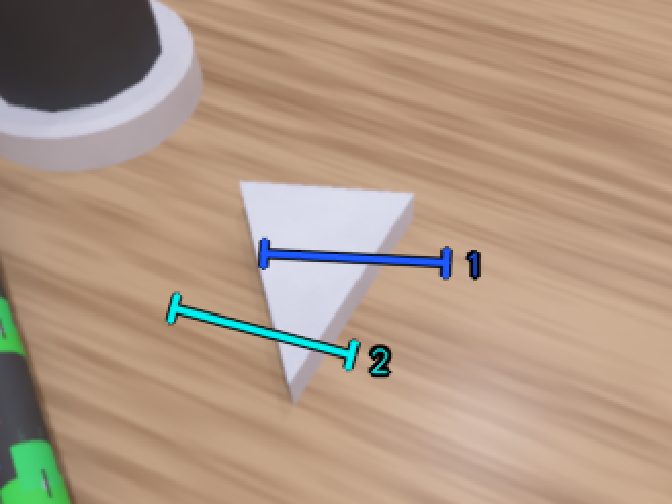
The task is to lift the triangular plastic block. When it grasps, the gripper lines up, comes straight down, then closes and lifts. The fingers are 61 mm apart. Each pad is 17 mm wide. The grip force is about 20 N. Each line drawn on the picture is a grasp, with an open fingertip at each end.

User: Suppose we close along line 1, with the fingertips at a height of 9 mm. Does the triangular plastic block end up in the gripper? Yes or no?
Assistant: No
